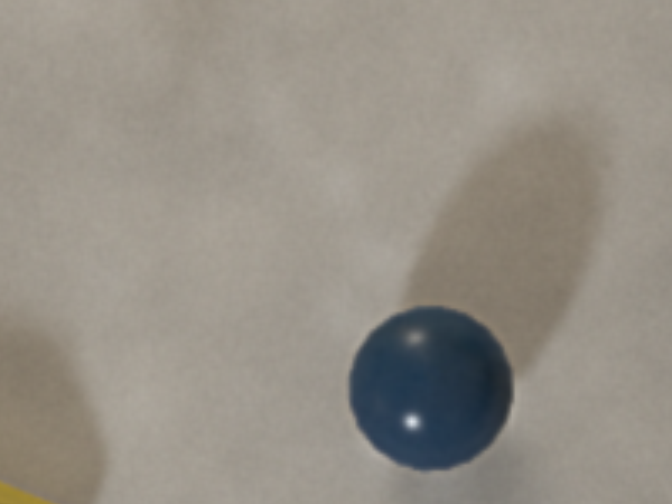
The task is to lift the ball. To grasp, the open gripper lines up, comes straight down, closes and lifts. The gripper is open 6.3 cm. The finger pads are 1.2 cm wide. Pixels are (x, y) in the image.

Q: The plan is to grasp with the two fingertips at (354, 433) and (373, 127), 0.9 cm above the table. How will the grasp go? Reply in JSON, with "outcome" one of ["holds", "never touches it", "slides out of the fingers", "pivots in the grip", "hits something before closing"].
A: {"outcome": "hits something before closing"}
